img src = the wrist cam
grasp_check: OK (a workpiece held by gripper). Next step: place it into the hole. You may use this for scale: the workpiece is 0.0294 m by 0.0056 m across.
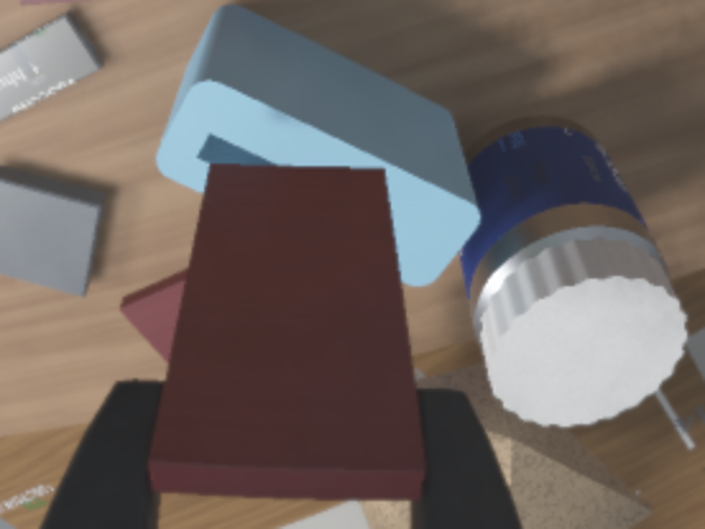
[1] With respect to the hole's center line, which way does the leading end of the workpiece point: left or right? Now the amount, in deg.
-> left, 1 degree
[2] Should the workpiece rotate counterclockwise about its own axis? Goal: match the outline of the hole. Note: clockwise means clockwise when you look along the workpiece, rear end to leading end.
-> no
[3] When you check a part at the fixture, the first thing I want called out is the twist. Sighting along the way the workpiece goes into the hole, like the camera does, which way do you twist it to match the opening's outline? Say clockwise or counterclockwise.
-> clockwise
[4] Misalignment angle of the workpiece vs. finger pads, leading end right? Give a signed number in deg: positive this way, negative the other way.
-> 0
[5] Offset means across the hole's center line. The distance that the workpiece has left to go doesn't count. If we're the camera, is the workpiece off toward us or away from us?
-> toward us
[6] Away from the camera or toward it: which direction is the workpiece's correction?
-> Away from the camera.
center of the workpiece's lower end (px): [296, 179]
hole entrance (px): [273, 178]
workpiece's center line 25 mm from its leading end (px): [294, 269]
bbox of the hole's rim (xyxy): [196, 133, 350, 220]
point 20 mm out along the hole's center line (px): [267, 240]
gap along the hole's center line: 15.2 mm
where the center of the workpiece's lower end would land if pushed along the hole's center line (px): [299, 135]
